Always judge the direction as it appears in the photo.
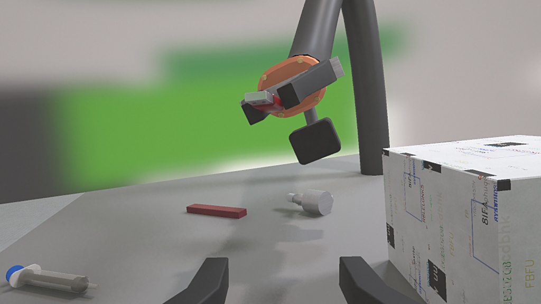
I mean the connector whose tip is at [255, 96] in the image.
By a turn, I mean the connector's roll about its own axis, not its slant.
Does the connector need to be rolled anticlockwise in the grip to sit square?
Yes
